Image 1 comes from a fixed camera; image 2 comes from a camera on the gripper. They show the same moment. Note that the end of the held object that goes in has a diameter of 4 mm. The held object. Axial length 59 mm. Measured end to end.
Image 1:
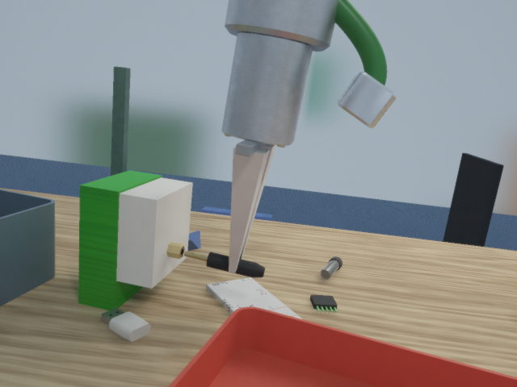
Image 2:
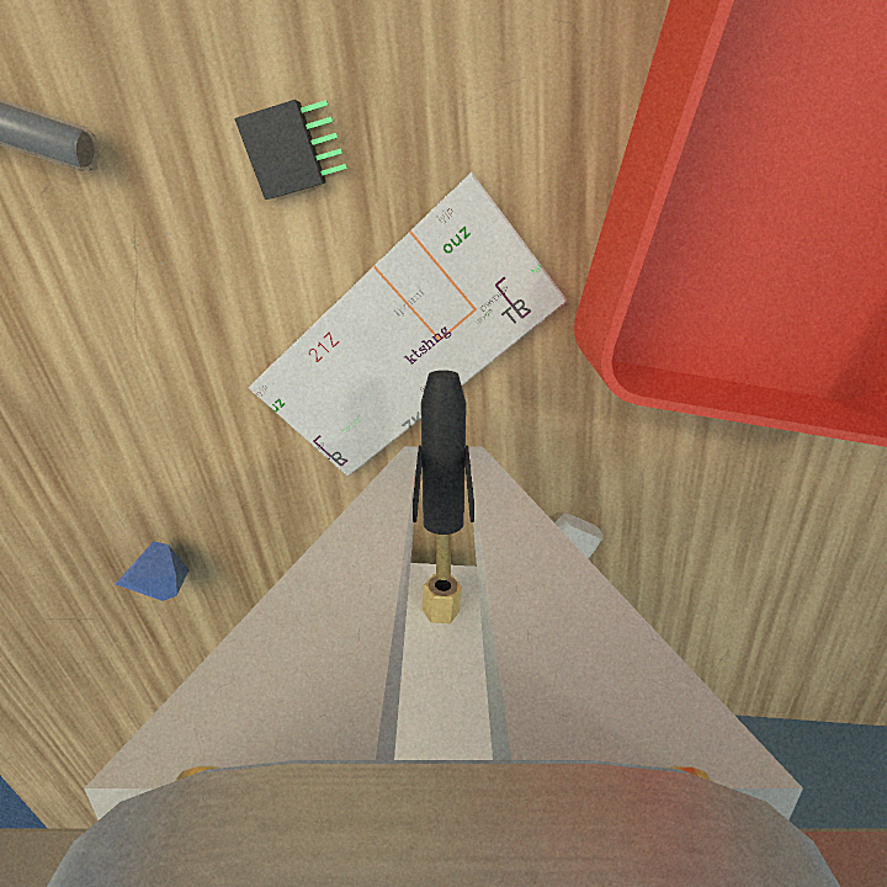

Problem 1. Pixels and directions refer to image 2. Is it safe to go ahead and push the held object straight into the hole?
Not yet. Swing the held object's rear end 4.1° right and 4.1° to the near side, pivoting on its tip. Shift the held object 0.9 mm to the near side. Then push it straight in.
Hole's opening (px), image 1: [182, 251]
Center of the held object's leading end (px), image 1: [184, 253]
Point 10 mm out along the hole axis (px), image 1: [195, 254]
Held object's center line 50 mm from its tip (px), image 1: [251, 269]
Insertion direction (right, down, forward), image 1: [-0.97, -0.15, 0.20]
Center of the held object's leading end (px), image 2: [443, 577]
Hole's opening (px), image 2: [442, 585]
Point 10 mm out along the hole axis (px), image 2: [445, 558]
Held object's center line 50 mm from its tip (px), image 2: [443, 411]
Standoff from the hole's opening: 2.1 mm
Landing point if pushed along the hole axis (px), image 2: [442, 582]
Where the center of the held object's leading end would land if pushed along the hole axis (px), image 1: [182, 252]

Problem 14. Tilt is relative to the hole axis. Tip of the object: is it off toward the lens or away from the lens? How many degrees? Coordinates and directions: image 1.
Toward the lens, 5.3°

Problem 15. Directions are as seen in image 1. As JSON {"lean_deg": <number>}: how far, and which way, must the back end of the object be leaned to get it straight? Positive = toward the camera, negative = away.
{"lean_deg": 5.3}
